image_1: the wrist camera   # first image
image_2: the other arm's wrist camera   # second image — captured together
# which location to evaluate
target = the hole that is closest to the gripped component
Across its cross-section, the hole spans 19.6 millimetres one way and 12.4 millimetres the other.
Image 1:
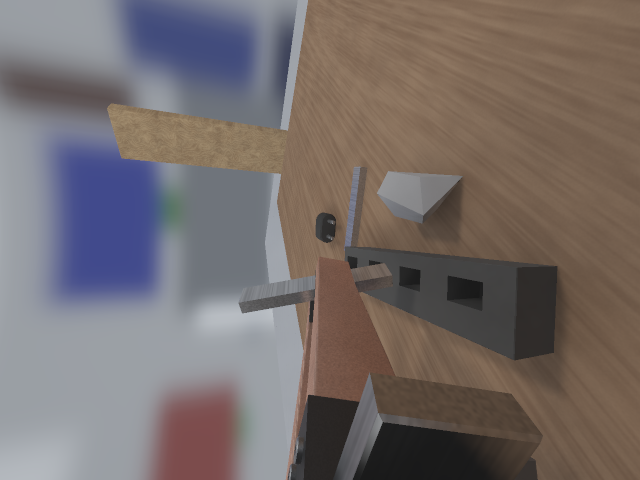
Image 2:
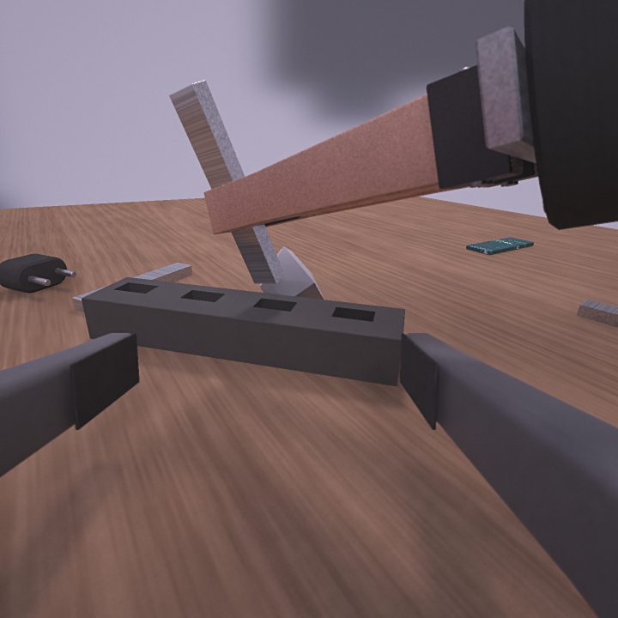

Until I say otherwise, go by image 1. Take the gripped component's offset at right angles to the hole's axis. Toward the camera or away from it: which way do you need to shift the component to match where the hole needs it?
Toward
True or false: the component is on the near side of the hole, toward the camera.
False
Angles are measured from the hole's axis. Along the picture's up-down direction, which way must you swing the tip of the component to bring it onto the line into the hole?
Downward
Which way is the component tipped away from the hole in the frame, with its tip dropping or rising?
rising
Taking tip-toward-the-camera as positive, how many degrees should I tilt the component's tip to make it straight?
-20 degrees
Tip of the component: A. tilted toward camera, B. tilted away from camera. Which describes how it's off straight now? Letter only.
A
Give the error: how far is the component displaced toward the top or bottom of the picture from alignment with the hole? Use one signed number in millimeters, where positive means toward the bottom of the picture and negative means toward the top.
-2.8 mm
